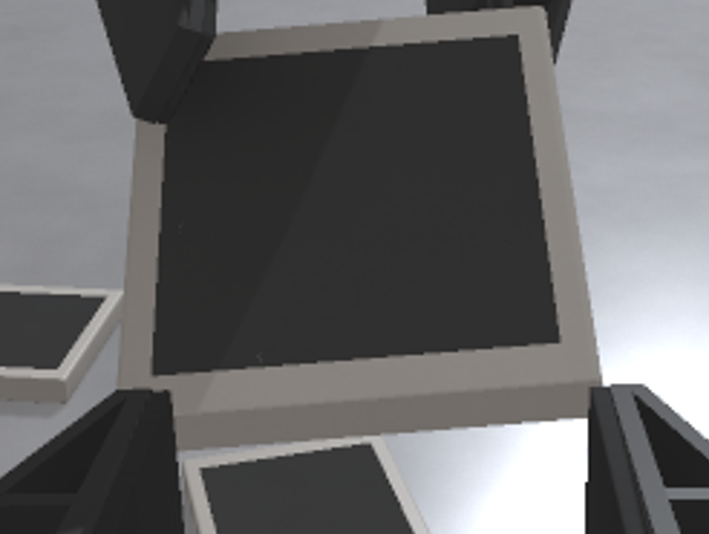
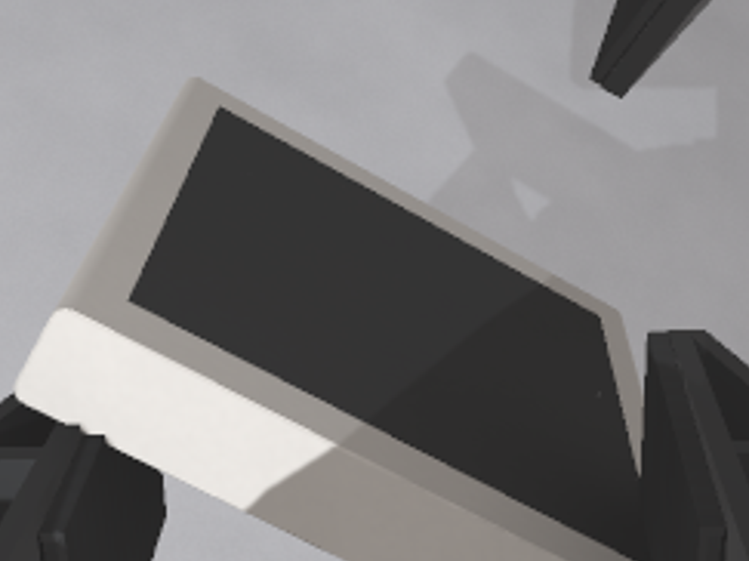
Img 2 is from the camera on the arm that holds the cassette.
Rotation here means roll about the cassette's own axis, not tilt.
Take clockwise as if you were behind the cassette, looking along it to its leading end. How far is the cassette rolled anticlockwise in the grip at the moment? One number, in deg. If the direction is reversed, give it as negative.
-31
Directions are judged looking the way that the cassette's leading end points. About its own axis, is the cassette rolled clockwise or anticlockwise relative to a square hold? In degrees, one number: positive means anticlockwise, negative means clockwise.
-31
